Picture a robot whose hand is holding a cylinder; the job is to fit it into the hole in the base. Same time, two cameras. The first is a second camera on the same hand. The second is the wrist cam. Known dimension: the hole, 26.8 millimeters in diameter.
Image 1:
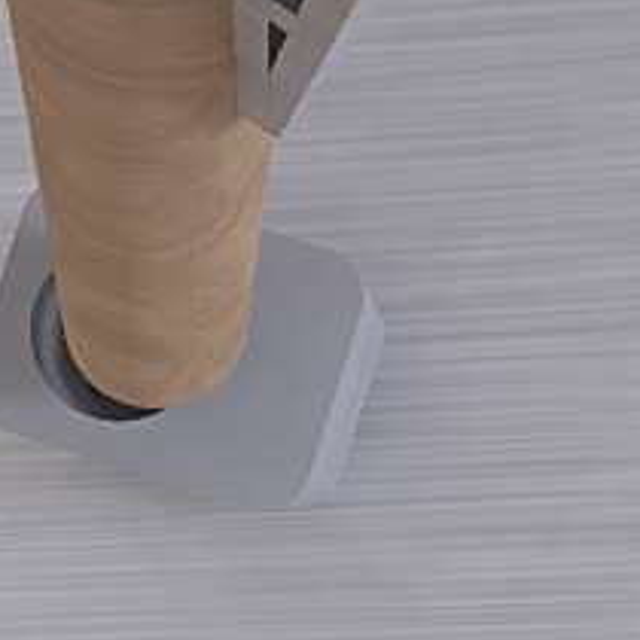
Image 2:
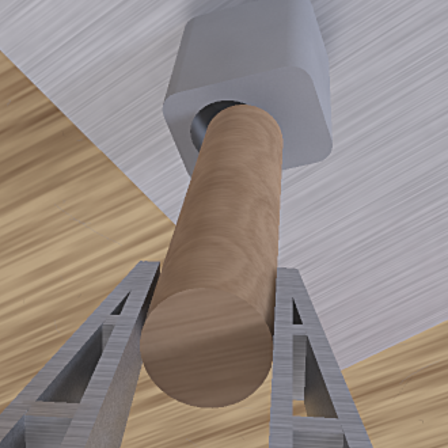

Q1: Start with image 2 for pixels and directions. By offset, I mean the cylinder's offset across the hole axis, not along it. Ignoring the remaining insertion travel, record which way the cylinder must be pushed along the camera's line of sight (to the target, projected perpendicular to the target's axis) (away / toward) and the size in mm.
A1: Away, 5.0 mm
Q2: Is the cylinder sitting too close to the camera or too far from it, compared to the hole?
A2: Too close
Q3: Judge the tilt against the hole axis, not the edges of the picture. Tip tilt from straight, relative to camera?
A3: 15° away from the camera.
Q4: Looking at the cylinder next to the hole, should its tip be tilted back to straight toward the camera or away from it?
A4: Its tip should be tilted back toward the camera.
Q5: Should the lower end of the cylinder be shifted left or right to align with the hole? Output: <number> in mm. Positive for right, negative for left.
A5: -5.1
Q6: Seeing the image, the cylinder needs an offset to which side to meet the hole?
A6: The left
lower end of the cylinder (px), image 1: (156, 319)
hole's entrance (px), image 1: (120, 329)
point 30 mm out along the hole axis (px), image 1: (77, 309)
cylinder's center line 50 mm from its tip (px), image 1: (153, 186)
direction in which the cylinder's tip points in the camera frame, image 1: [-0.02, 0.26, 0.96]
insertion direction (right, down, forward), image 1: [0.14, 0.05, 0.99]
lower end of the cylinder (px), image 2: (243, 142)
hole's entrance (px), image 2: (229, 133)
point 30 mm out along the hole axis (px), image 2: (221, 188)
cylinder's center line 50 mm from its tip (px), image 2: (232, 203)
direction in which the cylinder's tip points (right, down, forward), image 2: [0.06, -0.23, 0.97]
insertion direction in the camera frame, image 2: [0.07, -0.48, 0.88]
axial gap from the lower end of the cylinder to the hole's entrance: 11.1 mm
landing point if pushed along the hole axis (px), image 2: (246, 123)
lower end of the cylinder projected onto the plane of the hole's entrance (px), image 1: (168, 327)
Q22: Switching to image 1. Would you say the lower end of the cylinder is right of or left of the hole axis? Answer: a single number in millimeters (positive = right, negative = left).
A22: 7.2
